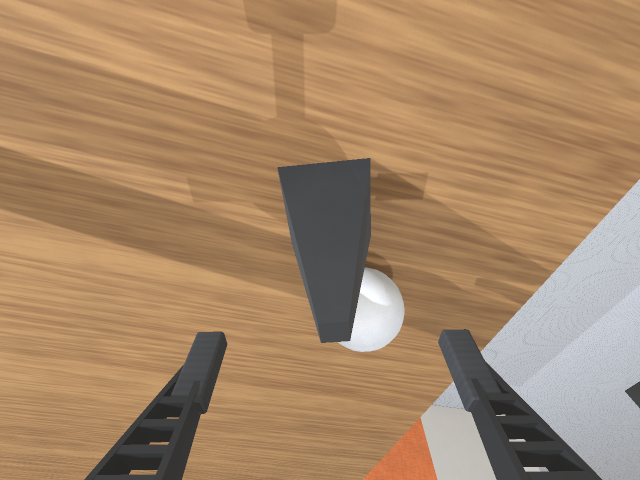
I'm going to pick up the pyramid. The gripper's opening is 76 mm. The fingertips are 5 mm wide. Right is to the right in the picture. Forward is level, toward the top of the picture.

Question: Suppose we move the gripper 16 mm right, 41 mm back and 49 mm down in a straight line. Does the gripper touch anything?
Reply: No.
